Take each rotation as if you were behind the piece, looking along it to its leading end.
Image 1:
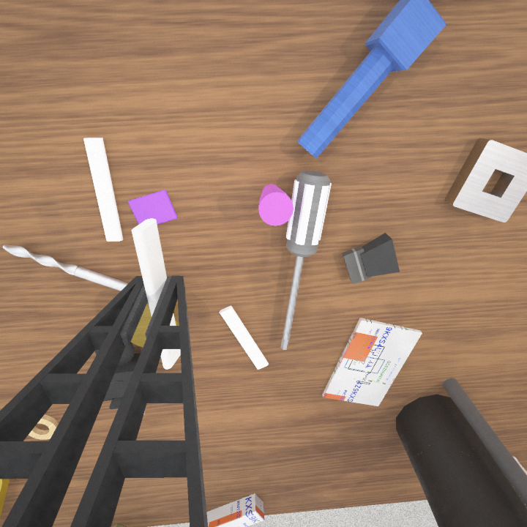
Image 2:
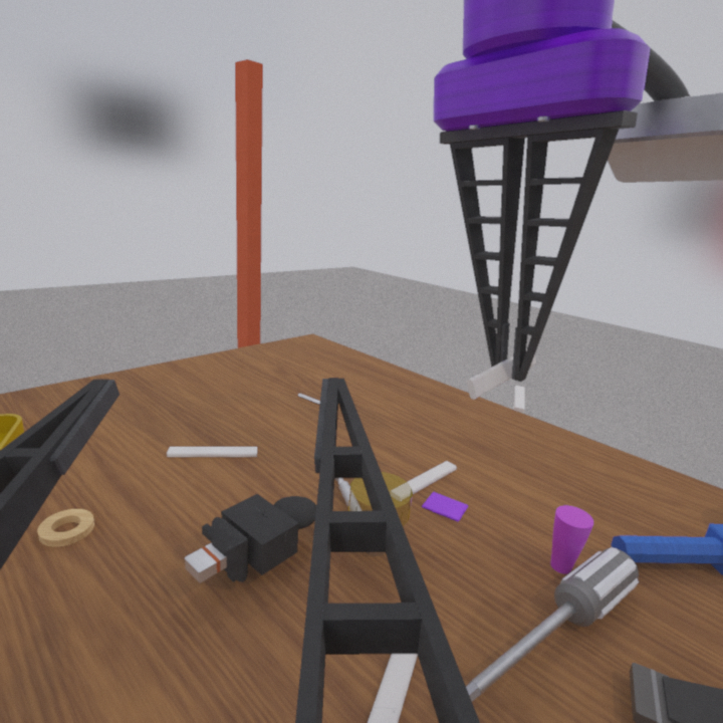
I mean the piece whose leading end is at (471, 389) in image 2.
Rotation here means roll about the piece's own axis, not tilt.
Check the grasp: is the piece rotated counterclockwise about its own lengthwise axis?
No
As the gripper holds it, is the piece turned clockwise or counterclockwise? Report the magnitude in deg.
19.0° clockwise
